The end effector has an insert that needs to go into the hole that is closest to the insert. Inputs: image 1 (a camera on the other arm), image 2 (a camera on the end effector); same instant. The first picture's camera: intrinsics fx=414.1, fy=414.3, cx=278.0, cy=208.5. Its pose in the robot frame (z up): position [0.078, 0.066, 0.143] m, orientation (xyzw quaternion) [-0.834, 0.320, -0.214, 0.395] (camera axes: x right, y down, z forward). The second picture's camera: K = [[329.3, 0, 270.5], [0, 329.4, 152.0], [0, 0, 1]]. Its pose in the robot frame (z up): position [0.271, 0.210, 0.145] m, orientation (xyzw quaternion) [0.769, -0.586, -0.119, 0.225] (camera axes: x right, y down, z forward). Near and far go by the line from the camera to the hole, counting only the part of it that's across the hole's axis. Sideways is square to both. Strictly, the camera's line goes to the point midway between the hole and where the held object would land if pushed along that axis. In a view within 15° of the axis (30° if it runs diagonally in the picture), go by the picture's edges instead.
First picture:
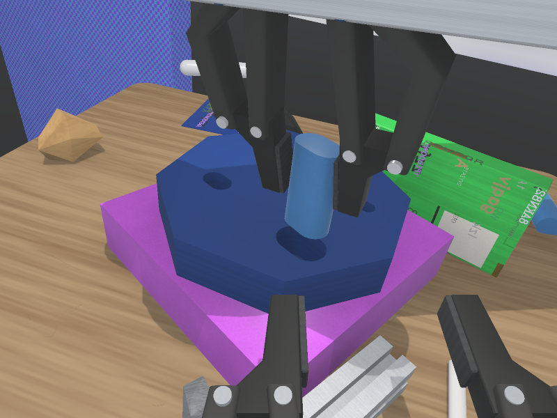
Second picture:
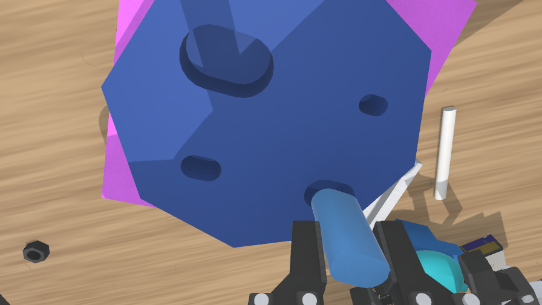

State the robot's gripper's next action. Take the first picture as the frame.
Turn the insert 5° counterclockwise, as seen from its back end. Shift the insert 2.3 mm closer to the camera. Then slide it straight in.
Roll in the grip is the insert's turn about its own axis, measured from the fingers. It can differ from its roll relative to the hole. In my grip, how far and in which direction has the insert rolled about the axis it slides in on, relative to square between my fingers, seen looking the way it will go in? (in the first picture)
23° clockwise
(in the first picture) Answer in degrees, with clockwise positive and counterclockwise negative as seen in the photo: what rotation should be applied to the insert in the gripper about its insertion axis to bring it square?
-23°
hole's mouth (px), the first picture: (301, 242)
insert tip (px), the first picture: (306, 224)
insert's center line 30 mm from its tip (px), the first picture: (316, 163)
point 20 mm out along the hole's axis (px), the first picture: (307, 206)
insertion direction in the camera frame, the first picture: [-0.10, 0.80, 0.60]
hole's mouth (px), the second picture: (329, 196)
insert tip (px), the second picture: (334, 204)
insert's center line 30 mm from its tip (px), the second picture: (353, 253)
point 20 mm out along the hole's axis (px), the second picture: (340, 225)
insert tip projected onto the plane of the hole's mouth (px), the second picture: (330, 192)
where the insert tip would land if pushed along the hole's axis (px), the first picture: (303, 239)
